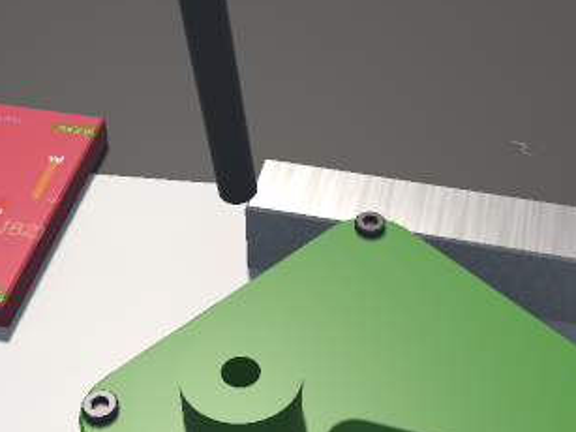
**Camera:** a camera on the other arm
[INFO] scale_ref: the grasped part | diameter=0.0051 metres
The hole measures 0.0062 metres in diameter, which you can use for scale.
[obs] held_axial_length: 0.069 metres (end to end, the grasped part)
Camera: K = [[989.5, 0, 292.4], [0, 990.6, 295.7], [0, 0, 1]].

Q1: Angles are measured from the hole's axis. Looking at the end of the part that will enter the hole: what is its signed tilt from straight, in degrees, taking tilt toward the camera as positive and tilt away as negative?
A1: -5°
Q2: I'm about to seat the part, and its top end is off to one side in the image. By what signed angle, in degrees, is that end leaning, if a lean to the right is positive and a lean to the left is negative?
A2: -6°
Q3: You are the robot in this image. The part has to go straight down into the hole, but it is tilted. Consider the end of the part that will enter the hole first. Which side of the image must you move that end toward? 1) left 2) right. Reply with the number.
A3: 1
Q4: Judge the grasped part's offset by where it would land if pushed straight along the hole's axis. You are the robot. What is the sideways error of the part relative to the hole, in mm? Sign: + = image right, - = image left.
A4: +1 mm
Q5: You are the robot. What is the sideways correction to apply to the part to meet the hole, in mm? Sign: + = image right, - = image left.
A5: -1 mm
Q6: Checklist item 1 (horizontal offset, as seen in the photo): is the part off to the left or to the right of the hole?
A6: Right
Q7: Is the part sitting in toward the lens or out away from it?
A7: out
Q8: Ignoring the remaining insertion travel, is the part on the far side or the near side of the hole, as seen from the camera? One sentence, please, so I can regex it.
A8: It is on the far side.
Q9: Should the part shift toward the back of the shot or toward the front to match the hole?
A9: Toward the front
